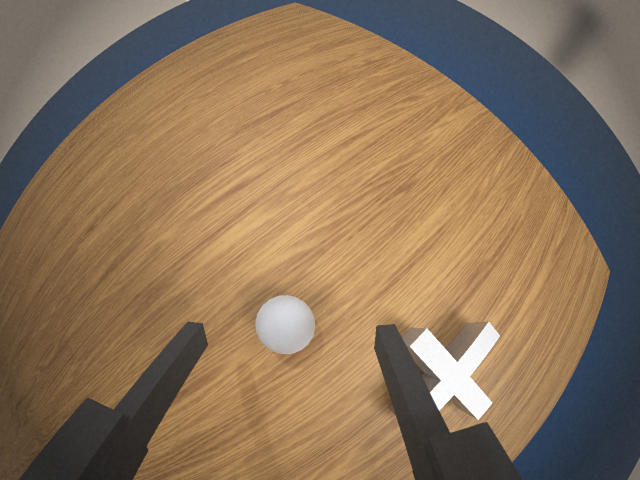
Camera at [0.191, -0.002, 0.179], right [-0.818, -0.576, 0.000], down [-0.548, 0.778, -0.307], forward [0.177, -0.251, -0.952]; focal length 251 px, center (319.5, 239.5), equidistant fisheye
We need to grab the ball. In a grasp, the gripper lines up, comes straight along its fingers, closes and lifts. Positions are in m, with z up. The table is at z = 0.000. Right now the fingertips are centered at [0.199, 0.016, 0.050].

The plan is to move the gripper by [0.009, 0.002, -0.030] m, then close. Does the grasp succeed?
Yes

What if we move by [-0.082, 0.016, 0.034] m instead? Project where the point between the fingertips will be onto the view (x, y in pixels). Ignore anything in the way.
[415, 469]

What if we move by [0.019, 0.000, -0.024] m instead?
[266, 316]

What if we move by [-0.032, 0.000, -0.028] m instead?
[335, 364]

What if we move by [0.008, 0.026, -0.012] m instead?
[251, 363]
